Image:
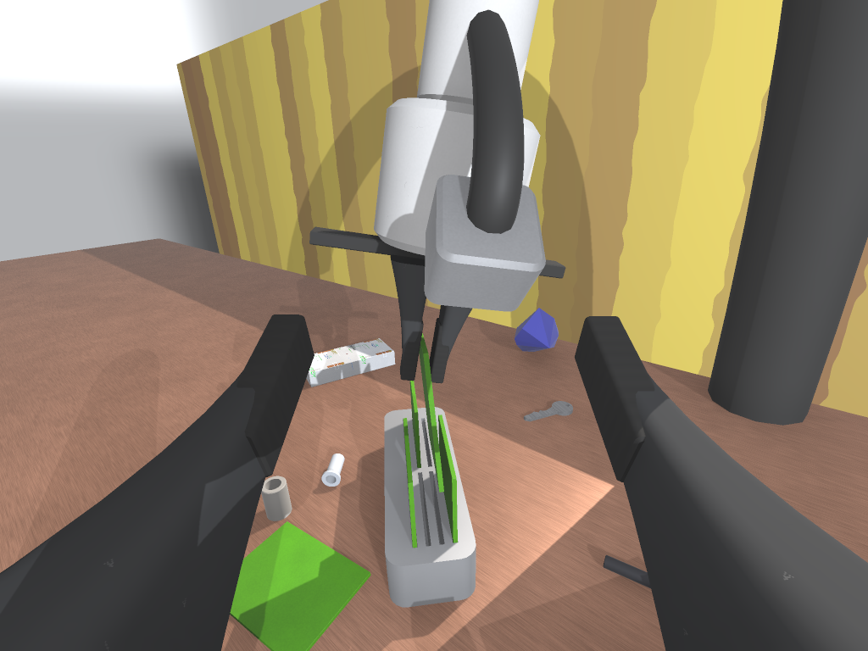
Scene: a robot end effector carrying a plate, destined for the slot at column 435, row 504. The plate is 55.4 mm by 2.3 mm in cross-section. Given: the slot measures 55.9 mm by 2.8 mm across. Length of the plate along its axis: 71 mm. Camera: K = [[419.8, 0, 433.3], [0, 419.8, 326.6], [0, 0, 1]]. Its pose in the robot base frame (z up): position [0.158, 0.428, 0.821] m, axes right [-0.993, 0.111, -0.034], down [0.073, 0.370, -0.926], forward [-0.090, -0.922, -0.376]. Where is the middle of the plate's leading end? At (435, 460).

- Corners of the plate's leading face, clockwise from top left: (429, 435), (432, 435), (444, 491), (439, 492)
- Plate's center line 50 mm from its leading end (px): (425, 375)
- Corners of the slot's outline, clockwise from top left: (428, 471), (433, 471), (444, 544), (439, 544)
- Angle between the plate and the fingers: 16°
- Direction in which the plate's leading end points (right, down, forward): [0.10, 0.96, 0.26]
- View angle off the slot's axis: 45°
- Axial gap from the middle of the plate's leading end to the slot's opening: 34.7 mm
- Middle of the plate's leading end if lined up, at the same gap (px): (433, 456)
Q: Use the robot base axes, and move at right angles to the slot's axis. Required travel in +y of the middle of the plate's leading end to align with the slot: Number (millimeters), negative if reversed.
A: -3.9
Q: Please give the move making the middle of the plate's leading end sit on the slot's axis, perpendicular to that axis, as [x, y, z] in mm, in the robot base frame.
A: [0.5, -3.9, 0.0]
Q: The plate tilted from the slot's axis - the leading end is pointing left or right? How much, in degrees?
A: Right, 4°
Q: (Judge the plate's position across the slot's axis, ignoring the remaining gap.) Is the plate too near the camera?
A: Yes
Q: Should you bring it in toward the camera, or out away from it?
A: Out away from it
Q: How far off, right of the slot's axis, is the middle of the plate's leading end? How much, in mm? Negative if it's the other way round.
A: 0.9
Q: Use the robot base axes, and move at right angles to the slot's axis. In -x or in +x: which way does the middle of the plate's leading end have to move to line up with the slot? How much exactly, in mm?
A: +x, 0.5 mm
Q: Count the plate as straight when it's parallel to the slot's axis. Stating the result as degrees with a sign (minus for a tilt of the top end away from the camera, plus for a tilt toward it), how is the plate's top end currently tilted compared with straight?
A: -7°
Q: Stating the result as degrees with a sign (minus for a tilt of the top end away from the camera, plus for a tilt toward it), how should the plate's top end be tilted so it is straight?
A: +7°
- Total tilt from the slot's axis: 8°
